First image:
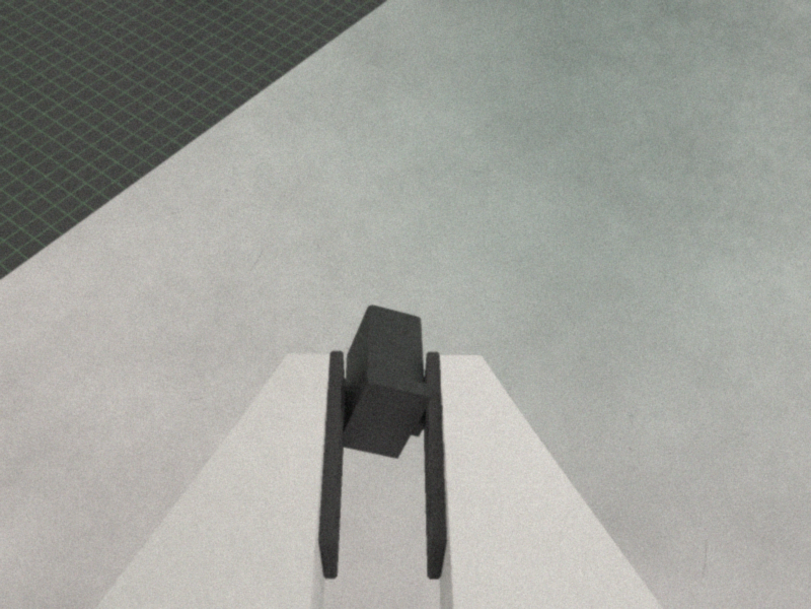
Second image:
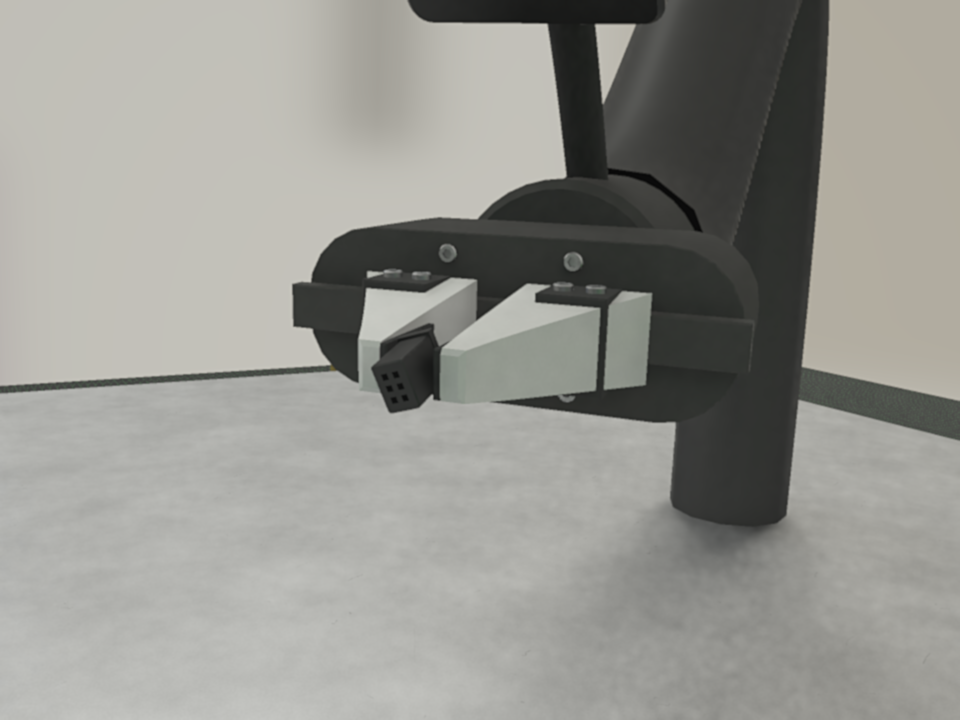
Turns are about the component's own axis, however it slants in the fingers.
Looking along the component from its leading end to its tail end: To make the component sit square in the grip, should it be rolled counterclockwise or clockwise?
clockwise
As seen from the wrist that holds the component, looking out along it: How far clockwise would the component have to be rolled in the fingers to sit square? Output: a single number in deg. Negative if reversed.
-18
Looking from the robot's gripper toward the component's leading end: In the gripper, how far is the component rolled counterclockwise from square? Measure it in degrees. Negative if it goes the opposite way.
-18
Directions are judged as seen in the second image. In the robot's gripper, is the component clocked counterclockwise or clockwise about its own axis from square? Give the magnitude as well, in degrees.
counterclockwise, 18°
